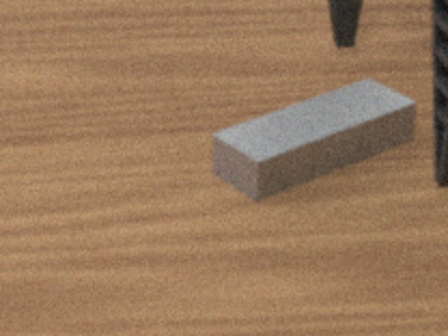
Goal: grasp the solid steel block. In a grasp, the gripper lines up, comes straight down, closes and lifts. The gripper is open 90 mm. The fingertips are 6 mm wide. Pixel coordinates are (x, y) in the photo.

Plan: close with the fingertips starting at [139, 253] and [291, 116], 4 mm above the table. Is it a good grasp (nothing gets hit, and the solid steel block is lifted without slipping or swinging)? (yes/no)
no
